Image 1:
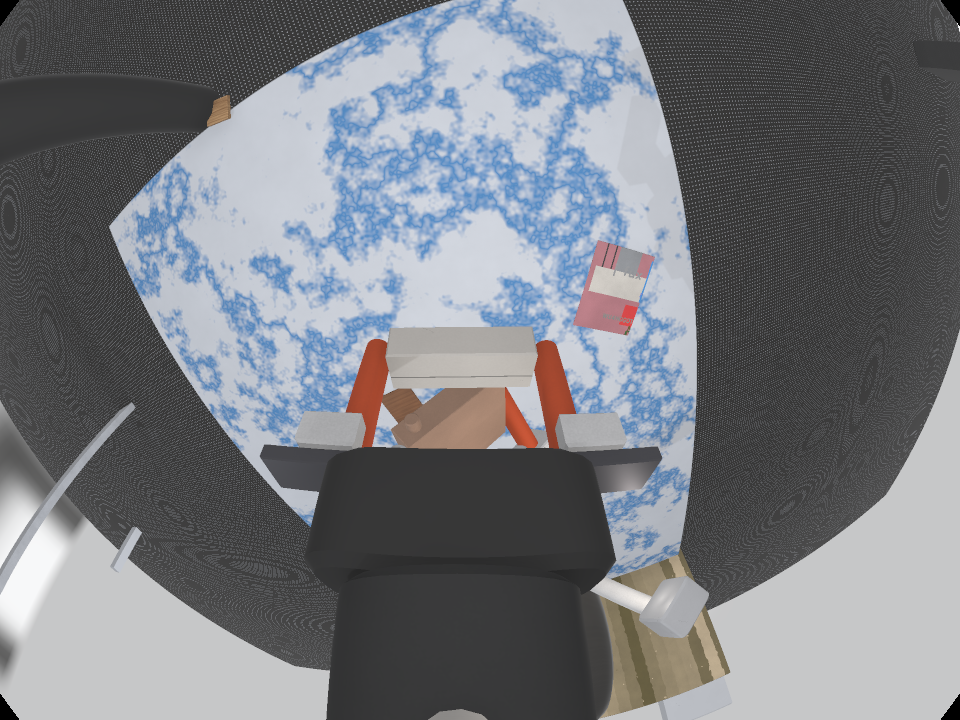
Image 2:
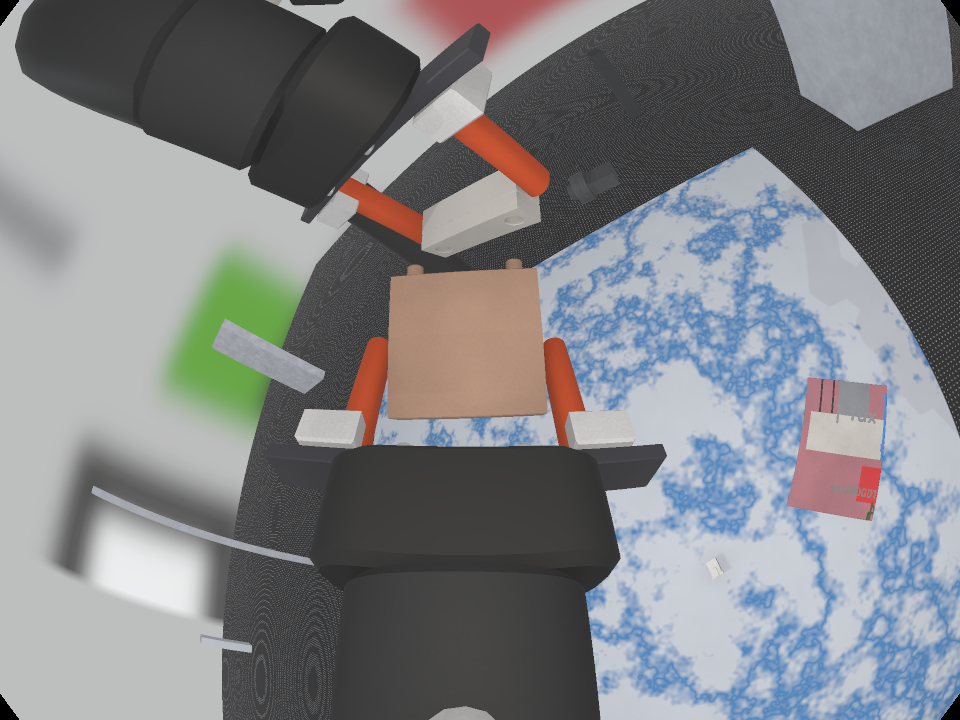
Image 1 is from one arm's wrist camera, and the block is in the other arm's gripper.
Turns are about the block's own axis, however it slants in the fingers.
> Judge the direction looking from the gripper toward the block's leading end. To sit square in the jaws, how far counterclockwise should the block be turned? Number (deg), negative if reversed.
-4.8
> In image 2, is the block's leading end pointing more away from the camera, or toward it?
Away
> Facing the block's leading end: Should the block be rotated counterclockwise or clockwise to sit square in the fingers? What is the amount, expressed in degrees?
Counterclockwise, 4.8°
